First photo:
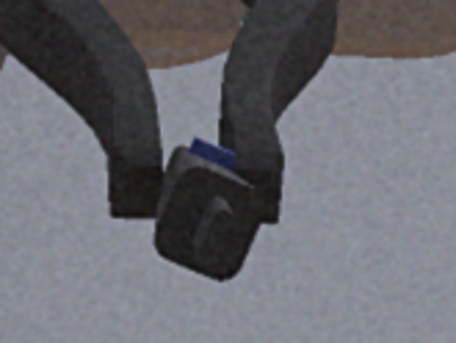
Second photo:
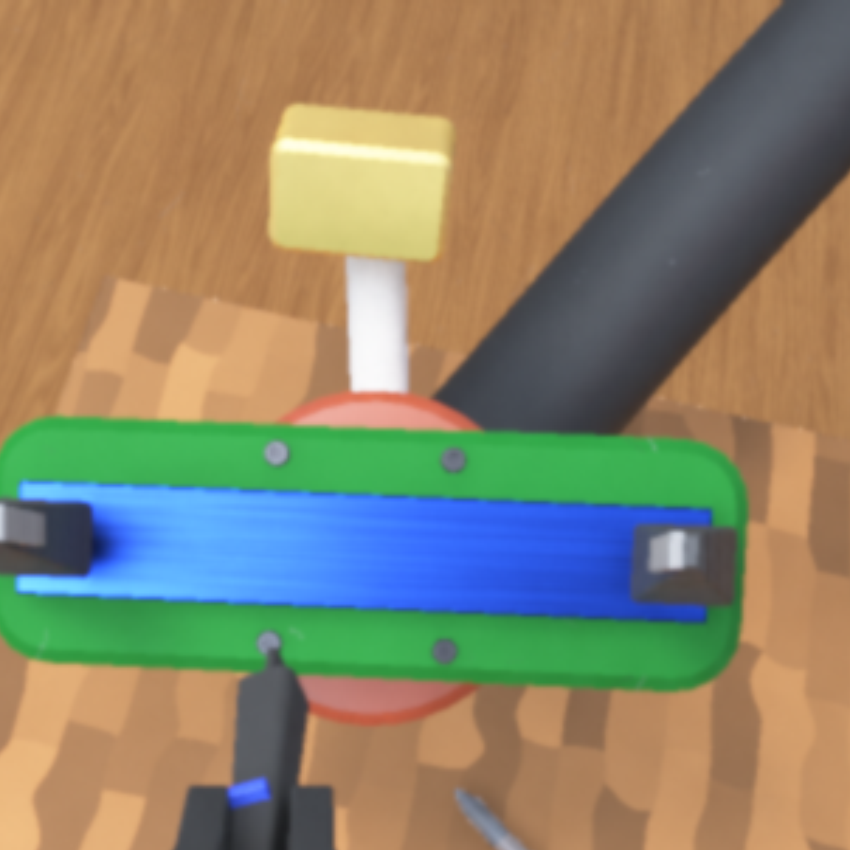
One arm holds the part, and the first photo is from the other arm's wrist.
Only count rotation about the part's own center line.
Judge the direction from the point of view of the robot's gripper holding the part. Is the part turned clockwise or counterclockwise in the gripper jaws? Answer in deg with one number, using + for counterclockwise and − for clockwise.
21
